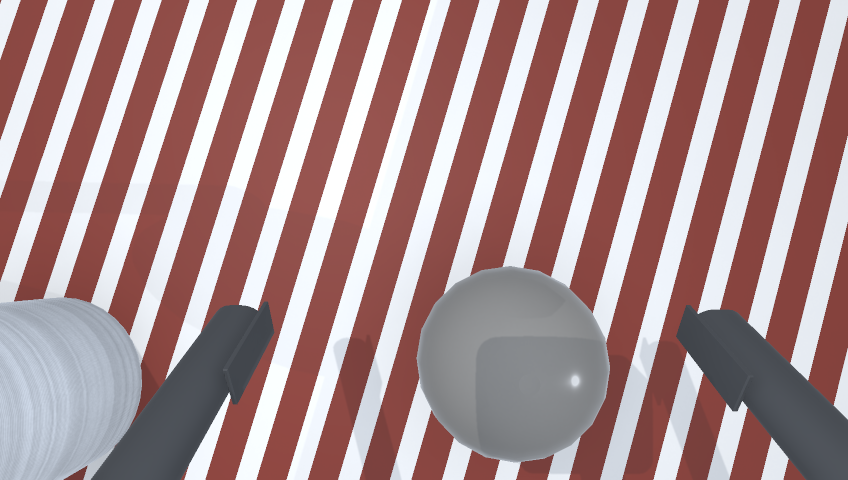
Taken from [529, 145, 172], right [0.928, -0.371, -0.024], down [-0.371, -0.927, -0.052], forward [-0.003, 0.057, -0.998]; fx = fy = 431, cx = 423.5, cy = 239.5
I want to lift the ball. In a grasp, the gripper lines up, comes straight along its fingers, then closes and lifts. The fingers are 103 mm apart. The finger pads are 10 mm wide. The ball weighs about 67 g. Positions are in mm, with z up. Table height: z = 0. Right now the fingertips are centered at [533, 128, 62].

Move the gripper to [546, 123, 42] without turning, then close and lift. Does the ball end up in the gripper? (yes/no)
no

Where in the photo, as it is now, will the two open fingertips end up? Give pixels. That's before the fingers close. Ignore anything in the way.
[340, 307] and [686, 310]

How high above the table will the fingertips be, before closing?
42 mm

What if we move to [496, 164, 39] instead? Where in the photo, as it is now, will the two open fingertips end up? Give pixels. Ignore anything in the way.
[149, 245] and [478, 246]

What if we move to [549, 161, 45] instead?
[303, 186] and [651, 187]
